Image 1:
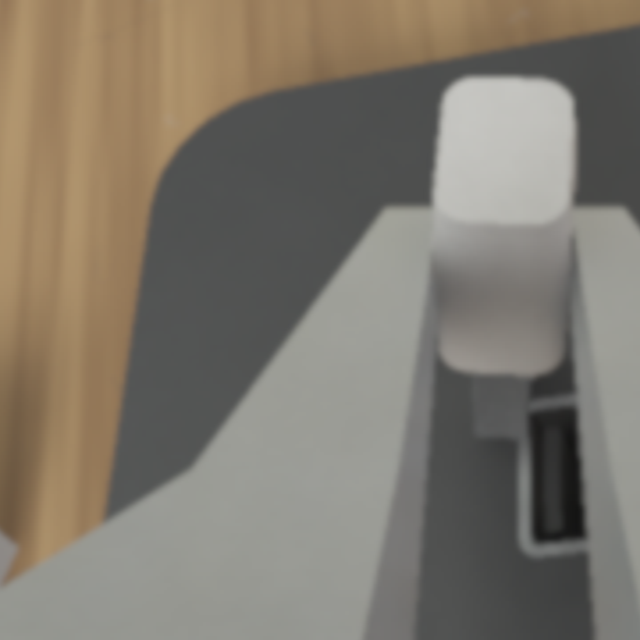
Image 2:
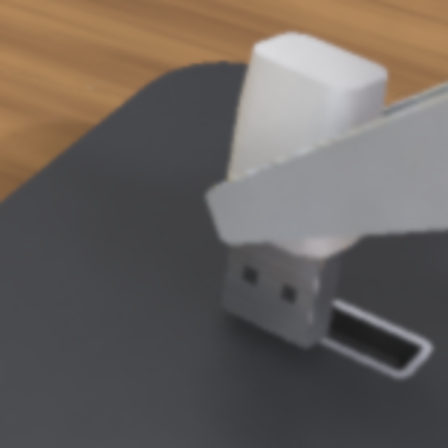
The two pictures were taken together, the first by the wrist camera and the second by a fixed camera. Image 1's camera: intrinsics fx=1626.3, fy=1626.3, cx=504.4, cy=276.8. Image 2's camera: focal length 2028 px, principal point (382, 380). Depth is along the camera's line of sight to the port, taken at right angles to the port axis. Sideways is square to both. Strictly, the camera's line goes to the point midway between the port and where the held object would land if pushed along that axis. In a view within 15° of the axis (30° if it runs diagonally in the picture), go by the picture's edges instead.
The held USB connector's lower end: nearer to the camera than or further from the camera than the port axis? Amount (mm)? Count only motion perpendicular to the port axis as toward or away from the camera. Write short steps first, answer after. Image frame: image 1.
Image 1: lower end at (504, 378), port at (560, 473)
Image 2: lower end at (273, 322), port at (365, 338)
Let g be the gap along the axis, d the offset away from image 1's camera, and s the offset to the right in image 1
s ≈ -0.4 mm
In image 1 it looks 9.5 mm out along the axis: 0.49 g + 0.87 d = 9.5
In image 2 it looks 0.9 mm out along the axis: 0.74 g + 0.06 d + 0.67 s = 0.9
Solving: g = 0.7 mm, d = 10.5 mm
Final answer: further, 10.5 mm

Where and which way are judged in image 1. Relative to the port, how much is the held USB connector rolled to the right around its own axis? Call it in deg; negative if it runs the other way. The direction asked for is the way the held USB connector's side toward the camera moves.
-3

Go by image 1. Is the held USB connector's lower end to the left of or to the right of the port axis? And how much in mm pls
left, 0.4 mm

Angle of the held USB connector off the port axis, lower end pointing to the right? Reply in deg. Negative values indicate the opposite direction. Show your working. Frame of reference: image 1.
Lower end at (504, 378)
30 mm back along its center line: (504, 164)
If it were straight, that would be at (397, 177)
The difference has a component of 100.7 px to the right
At about 13.85 px/mm, that's 100.7 / 13.85 = 7.3 mm
Its tail end leans asin(7.3 / 30) = 14° that way, so its lower end points to the left
Final answer: -14
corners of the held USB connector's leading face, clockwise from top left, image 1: (483, 319), (533, 322), (527, 440), (474, 437)
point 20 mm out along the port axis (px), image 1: (497, 354)
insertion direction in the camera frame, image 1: [0.26, 0.53, 0.80]
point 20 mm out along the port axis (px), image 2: (375, 199)
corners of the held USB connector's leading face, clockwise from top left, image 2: (219, 308), (242, 295), (328, 337), (305, 350)
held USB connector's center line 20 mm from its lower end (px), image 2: (302, 162)
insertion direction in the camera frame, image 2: [-0.06, 0.72, 0.69]
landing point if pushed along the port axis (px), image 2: (273, 328)
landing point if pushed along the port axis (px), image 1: (507, 383)

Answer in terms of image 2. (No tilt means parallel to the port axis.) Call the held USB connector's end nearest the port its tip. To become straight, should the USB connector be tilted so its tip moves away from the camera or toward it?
It should be tilted so its tip moves away from the camera.

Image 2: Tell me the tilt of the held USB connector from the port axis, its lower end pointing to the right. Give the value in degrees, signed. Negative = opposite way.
-7

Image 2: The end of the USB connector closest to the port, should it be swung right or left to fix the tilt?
It should be swung right.
